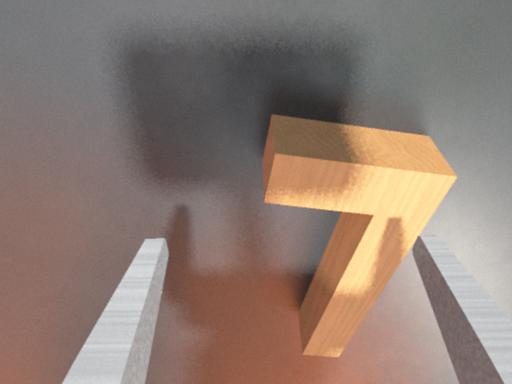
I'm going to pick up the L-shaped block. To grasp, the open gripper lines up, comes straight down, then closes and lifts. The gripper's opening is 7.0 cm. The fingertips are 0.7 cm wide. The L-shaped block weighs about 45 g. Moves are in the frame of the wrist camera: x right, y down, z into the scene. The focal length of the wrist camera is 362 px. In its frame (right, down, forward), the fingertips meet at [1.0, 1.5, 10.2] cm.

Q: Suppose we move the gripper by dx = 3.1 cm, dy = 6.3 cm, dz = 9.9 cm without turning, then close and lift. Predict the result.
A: It's held firmly, and lifts cleanly.
